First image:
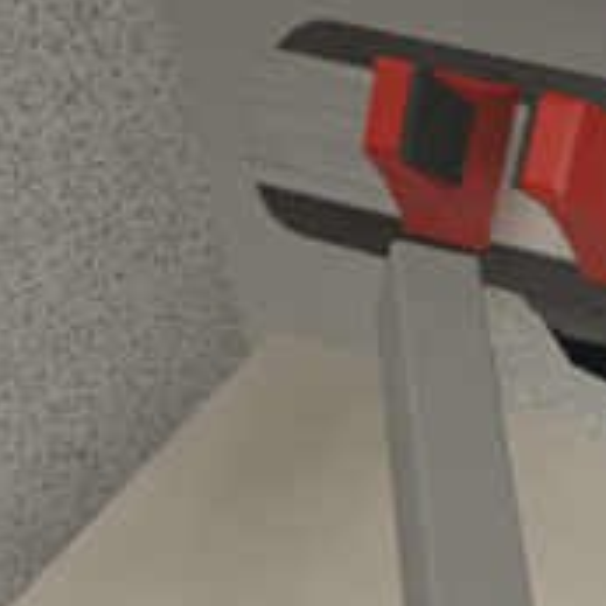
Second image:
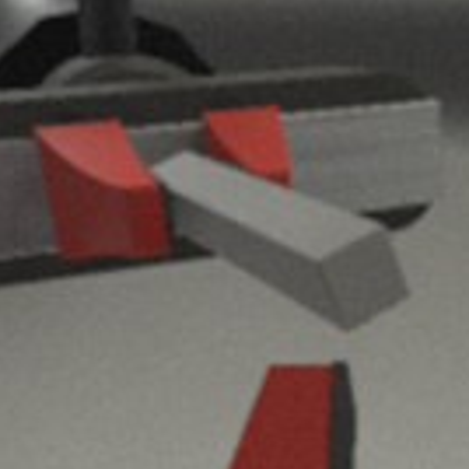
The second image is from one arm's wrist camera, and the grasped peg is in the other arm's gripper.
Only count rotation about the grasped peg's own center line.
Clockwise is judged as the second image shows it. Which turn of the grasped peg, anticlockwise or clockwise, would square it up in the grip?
Clockwise

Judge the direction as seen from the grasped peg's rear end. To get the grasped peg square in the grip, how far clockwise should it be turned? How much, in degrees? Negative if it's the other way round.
-18

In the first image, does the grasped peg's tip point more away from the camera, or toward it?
Away

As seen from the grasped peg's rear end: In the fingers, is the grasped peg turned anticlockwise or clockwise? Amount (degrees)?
Clockwise, 18°

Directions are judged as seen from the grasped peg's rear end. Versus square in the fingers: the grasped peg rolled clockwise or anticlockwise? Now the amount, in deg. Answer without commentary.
Clockwise, 18°
